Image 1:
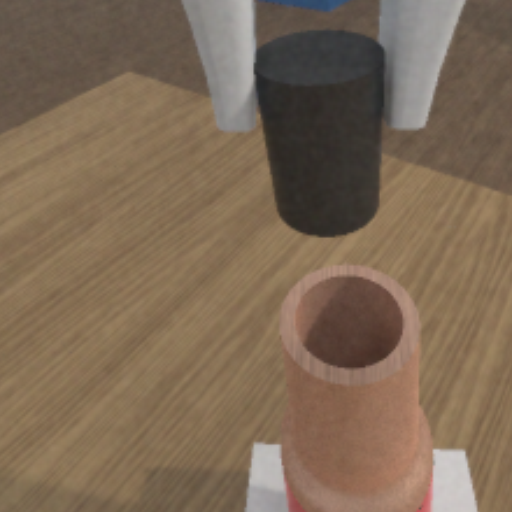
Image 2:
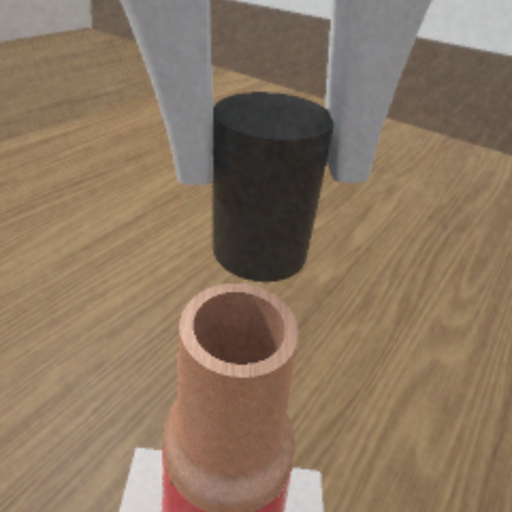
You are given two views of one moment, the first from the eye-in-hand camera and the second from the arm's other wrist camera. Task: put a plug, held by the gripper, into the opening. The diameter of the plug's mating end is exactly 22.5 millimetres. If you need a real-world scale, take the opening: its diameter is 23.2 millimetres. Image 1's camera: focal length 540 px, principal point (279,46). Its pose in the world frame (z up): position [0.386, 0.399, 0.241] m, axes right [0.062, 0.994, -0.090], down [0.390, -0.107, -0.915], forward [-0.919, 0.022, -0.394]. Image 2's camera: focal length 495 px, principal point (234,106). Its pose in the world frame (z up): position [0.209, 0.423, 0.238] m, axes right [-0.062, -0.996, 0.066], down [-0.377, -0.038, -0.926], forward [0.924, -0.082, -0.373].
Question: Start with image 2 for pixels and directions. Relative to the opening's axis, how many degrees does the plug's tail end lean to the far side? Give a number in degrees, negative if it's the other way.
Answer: 0.0
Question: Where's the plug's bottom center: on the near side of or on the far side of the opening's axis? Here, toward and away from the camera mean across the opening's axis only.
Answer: Near side
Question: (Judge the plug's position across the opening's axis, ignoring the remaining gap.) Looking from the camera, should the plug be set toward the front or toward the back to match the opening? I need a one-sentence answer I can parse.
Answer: It should be set toward the back.
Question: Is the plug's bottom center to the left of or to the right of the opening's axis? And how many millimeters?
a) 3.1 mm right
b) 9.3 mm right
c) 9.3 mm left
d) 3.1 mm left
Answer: a
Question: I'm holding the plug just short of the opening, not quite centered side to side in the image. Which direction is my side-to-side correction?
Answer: Leftward.
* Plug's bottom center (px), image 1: (327,200)
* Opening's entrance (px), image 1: (348,317)
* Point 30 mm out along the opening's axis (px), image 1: (342,206)
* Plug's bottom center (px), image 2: (259,249)
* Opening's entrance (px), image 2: (239,325)
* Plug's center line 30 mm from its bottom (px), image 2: (272,125)
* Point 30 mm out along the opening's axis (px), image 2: (248,225)
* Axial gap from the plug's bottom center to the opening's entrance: 27.6 mm
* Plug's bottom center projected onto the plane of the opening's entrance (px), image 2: (250,342)
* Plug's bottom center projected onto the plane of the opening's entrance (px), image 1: (333,299)
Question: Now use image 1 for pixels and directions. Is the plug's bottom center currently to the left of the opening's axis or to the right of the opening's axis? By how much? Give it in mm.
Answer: Left, 2.9 mm
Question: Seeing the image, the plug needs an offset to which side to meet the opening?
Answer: The right
